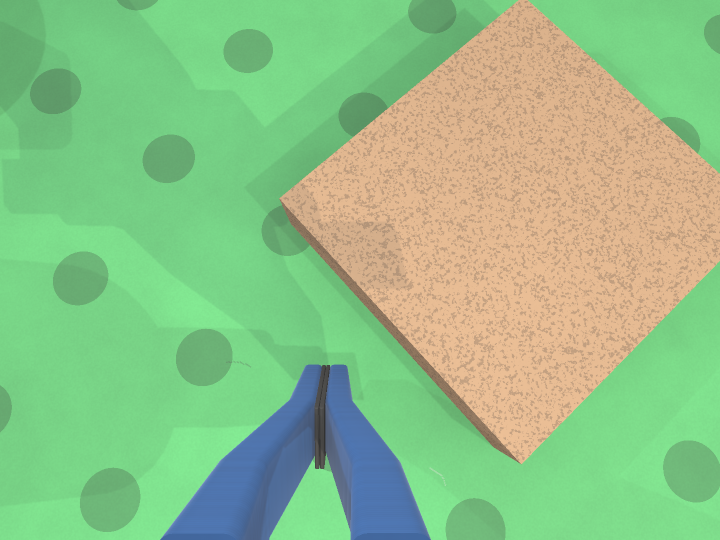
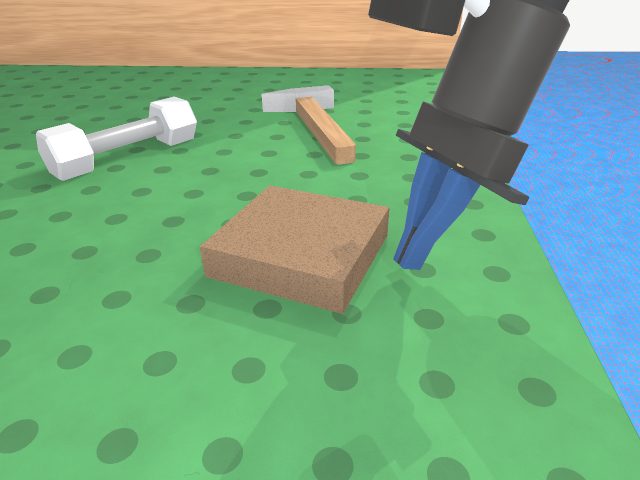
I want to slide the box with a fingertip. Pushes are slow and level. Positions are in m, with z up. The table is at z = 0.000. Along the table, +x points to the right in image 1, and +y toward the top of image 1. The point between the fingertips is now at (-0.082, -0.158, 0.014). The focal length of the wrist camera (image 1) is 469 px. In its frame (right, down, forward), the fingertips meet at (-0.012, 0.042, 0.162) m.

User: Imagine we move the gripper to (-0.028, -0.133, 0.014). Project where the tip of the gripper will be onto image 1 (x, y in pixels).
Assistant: (478, 316)

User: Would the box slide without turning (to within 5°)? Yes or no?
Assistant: No
